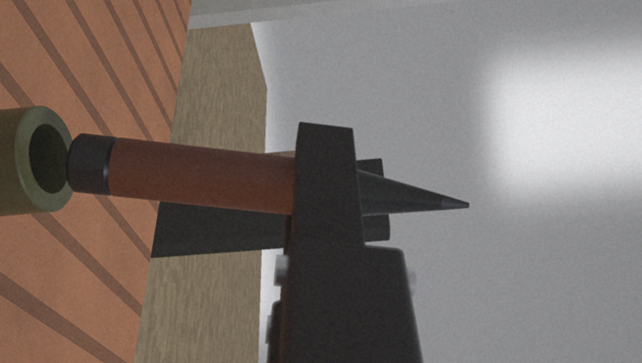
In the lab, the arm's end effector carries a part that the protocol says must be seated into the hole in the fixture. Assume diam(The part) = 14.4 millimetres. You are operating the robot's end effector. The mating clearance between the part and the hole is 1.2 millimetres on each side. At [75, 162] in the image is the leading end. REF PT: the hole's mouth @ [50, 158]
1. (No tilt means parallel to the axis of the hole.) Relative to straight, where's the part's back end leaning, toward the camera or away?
It's leaning away from the camera.
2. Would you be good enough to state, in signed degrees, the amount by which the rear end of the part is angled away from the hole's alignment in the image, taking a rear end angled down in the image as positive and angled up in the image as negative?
+12°
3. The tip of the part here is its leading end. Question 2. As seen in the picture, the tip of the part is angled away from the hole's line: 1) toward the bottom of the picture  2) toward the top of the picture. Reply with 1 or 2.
2
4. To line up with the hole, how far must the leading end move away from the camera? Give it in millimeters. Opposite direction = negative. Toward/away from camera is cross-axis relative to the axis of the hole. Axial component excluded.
-1
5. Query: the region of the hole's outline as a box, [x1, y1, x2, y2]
[28, 124, 68, 193]
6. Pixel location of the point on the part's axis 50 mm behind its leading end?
[283, 185]
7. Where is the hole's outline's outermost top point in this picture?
[45, 123]
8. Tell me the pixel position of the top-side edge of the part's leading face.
[78, 136]
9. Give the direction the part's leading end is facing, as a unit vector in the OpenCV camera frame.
[-0.99, -0.11, -0.09]
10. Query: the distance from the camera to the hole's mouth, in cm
14.4 cm
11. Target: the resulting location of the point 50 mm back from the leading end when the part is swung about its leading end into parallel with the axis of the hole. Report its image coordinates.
[282, 144]
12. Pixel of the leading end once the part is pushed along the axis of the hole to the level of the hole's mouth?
[52, 164]
